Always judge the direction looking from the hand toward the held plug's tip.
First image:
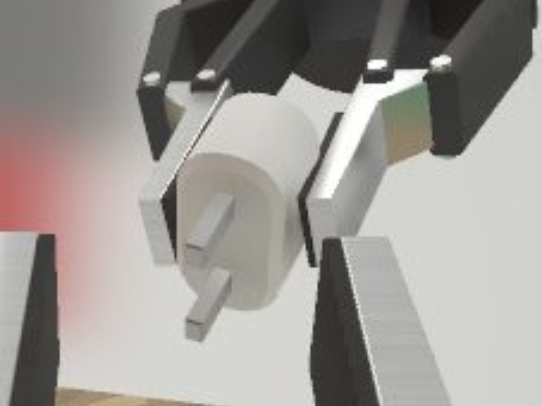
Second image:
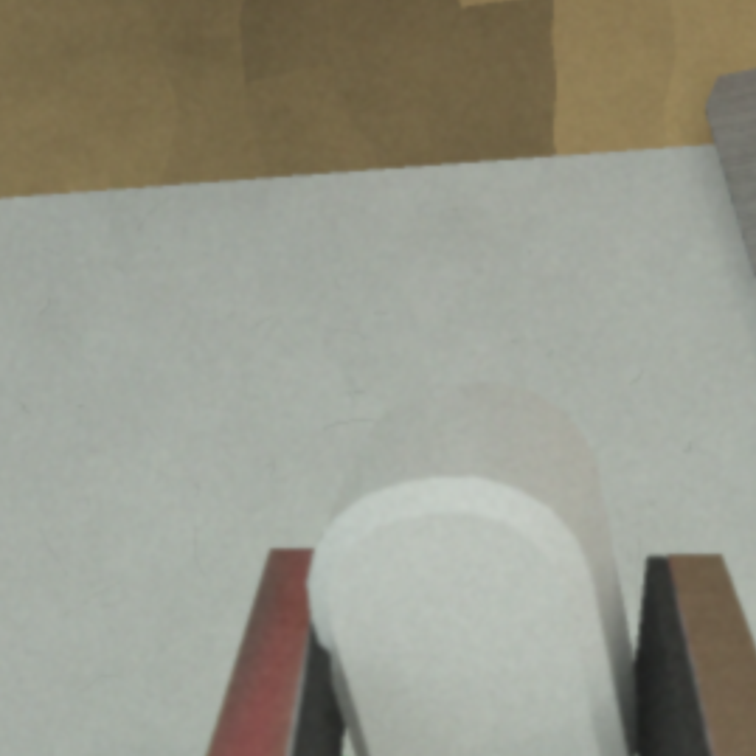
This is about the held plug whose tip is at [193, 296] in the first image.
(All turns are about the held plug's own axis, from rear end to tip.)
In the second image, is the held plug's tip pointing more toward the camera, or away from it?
away
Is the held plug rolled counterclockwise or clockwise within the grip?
counterclockwise
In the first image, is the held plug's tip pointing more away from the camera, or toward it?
toward
